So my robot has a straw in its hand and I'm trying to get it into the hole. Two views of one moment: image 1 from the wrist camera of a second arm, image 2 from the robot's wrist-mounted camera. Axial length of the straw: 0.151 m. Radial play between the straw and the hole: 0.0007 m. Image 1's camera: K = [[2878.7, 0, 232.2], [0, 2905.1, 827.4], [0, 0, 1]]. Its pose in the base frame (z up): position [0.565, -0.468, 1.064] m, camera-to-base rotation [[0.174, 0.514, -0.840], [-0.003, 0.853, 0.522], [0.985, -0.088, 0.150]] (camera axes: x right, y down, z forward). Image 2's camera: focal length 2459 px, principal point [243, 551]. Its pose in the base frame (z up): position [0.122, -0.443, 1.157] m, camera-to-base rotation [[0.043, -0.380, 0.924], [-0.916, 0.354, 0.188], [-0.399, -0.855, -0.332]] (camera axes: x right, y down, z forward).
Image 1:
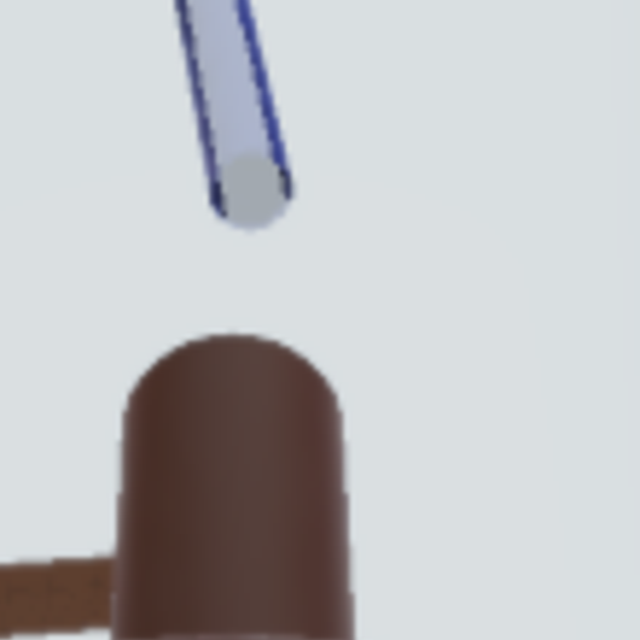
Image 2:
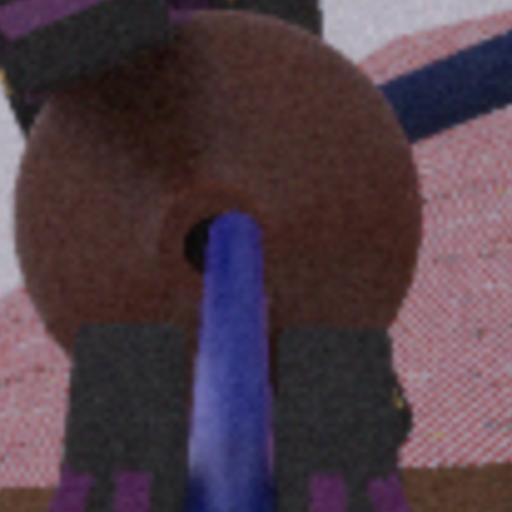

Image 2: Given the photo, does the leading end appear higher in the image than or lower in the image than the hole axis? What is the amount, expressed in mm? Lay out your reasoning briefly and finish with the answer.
Leading end at [234, 238], hole at [213, 247]
Gap along the axis ≈ 25.6 mm
Pushed straight in, it lands at [235, 226]
Its miss has a component of 20.6 px toward the top of the picture
Scale that way ≈ 8.49 px/mm
Offset = 20.6 / 8.49 = 2.4 mm
=> 2.4 mm higher
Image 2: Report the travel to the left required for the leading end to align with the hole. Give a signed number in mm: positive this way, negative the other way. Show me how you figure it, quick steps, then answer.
Leading end at [234, 238], hole at [213, 247]
Gap along the axis ≈ 25.6 mm
Pushed straight in, it lands at [235, 226]
Its miss has a component of 22.0 px to the right
Scale that way ≈ 8.43 px/mm
Offset = 22.0 / 8.43 = 2.6 mm
=> 2.6
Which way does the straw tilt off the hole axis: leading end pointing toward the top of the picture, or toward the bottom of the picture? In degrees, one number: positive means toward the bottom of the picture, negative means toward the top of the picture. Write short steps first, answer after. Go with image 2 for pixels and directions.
Leading end at [234, 238]
50 mm back along its center line: [233, 320]
If it were straight, that would be at [234, 269]
The difference has a component of 50.7 px toward the bottom of the picture
At about 11.33 px/mm, that's 50.7 / 11.33 = 4.5 mm
Its tail end leans asin(4.5 / 50) = 5° that way, so its leading end points toward the top of the picture
=> -5
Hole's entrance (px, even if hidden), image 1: [232, 433]
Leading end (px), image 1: [251, 191]
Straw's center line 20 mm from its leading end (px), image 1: [227, 75]
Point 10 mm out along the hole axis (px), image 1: [232, 351]
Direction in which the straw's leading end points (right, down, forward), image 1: [0.08, 0.59, -0.80]
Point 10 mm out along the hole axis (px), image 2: [212, 252]
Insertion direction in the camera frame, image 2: [0.00, -0.18, 0.98]
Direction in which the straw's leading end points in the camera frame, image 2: [0.00, -0.27, 0.96]
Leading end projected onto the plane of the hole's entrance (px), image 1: [253, 384]
